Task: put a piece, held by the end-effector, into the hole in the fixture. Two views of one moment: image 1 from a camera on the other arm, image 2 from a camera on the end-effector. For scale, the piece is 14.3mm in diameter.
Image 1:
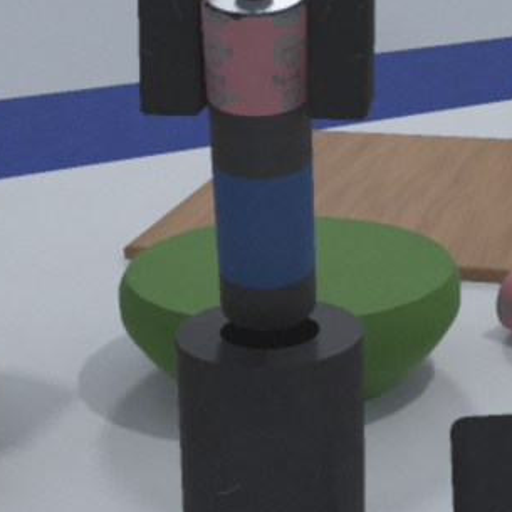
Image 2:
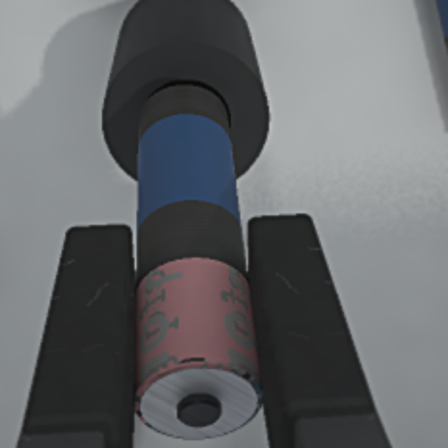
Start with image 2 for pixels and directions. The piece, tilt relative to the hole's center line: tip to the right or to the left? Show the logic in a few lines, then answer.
Tip at x=183, y=119
50 mm back along its center line: x=198, y=404
If it were straight, that would be at x=184, y=319
The difference has a component of 14.3 px to the right
At about 9.4 px/mm, that's 14.3 / 9.4 = 1.5 mm
Its tail end leans asin(1.5 / 50) = 2° that way, so its tip points to the left
=> left
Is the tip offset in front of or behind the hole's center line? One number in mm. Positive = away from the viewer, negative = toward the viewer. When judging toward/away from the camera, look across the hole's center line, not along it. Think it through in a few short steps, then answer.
Image 2: tip at x=183, y=119, hole at x=185, y=121
Image 1: tip at x=268, y=304, hole at x=270, y=330
Let g be the gap along the axis, d the offset away from image 2's camera, and s the offset to the right in image 2
s ≈ -0.4 mm
In image 2 it looks -0.2 mm out along the axis: 0.41 g + 0.91 d = -0.2
In image 1 it looks 3.9 mm out along the axis: 0.93 g - 0.36 d - 0.07 s = 3.9
Solving: g = 3.5 mm, d = -1.8 mm
=> -1.8
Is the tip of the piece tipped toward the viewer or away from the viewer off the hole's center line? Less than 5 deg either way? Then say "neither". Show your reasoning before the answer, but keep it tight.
If it were straight, the piece would be seen about 24° from end-on
It's seen about 39° from end-on
Its tail end leans 39 - 24 = 15° away from the viewer, so its tip points toward the viewer
=> toward
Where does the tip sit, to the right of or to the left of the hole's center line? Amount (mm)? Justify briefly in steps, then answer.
Tip at x=183, y=119, hole at x=185, y=121
Gap along the axis ≈ 3.4 mm
Pushed straight in, it lands at x=183, y=111
Its miss has a component of 2.6 px to the left
Scale that way ≈ 6.08 px/mm
Offset = 2.6 / 6.08 = 0.4 mm
=> left, 0.4 mm
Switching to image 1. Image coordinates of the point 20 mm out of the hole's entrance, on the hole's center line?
x=266, y=200
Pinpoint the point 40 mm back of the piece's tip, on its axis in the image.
x=257, y=61
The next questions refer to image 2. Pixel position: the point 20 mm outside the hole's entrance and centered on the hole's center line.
x=186, y=179
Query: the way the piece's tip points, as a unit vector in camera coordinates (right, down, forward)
[-0.05, -0.55, 0.83]
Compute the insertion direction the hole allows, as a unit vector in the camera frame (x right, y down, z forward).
[-0.02, -0.32, 0.95]
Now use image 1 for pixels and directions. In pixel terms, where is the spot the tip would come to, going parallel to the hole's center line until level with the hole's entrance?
x=269, y=325
